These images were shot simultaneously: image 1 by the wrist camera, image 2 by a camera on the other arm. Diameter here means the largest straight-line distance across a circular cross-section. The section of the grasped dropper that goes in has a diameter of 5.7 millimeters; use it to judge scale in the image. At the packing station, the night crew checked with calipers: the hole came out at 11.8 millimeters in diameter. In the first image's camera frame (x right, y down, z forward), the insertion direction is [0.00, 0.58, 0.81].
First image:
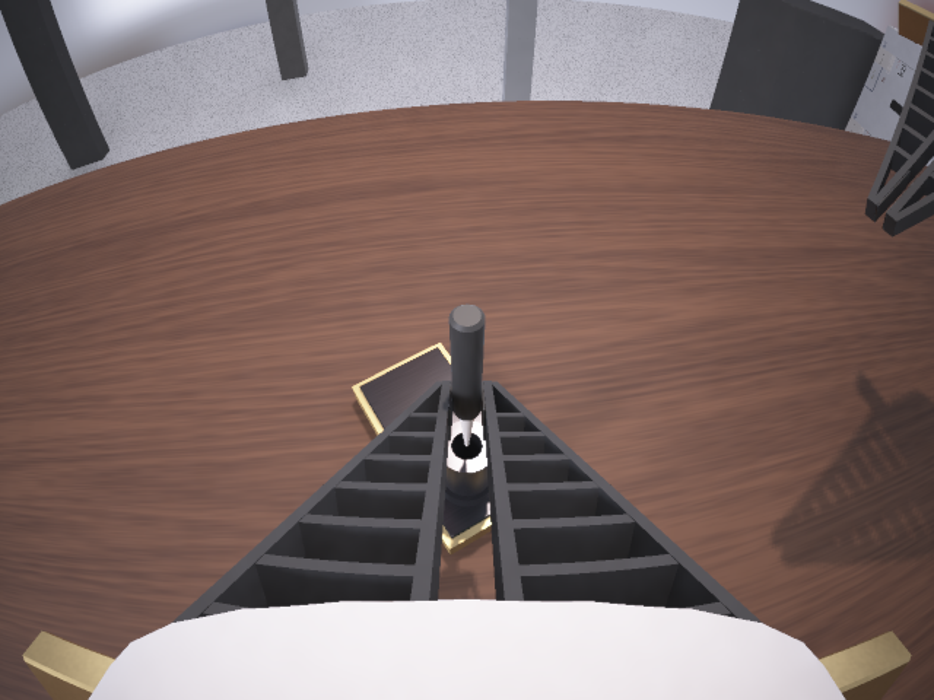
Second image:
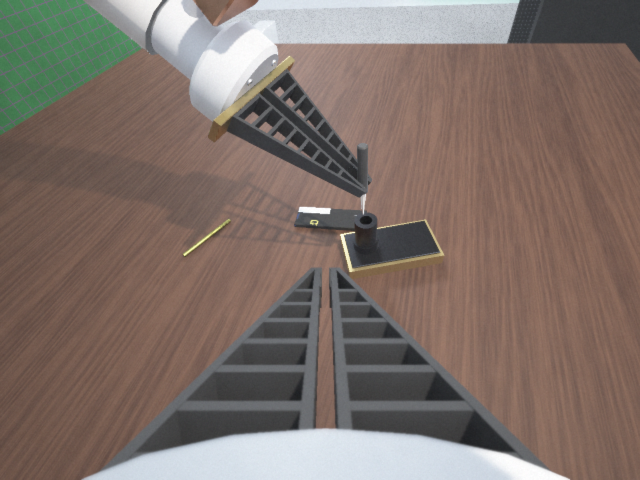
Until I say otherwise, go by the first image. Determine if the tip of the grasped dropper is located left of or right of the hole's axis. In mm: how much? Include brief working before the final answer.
Tip at (466, 444), hole at (466, 445)
Gap along the axis ≈ 7.1 mm
Pushed straight in, it lands at (466, 452)
Its miss has a component of 0.1 px left
Scale that way ≈ 2.71 px/mm
Offset = 0.1 / 2.71 = 0.0 mm
Answer: 0.0 mm
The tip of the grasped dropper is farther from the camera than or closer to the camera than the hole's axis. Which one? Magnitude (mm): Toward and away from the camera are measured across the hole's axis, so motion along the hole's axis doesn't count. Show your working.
The first image: tip at (466, 444), hole at (466, 445)
The second image: tip at (363, 214), hole at (365, 220)
Let g be the gap along the axis, d the offset away from the first image's camera, and s the offset to the right in the first image
s ≈ 0.0 mm
In the first image it looks 0.3 mm out along the axis: 0.41 g + 0.91 d = 0.3
In the second image it looks 5.7 mm out along the axis: 0.71 g - 0.23 d - 0.67 s = 5.7
Solving: g = 7.1 mm, d = -2.9 mm
Answer: closer, 2.9 mm
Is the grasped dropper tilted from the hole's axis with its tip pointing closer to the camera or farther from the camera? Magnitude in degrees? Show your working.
Tip at (466, 444)
50 mm back along its center line: (467, 367)
If it were straight, that would be at (466, 367)
The difference has a component of 0.2 px closer to the camera
At about 3.11 px/mm, that's 0.2 / 3.11 = 0.1 mm
Its back end leans asin(0.1 / 50) = 0° that way
Answer: 0 degrees
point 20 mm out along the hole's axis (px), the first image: (466, 421)
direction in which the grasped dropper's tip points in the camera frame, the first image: [0.00, 0.58, 0.81]
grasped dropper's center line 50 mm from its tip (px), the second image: (362, 169)
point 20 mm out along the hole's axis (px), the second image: (366, 204)
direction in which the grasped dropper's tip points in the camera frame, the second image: [0.09, 0.65, 0.75]
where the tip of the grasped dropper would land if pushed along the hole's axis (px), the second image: (363, 219)
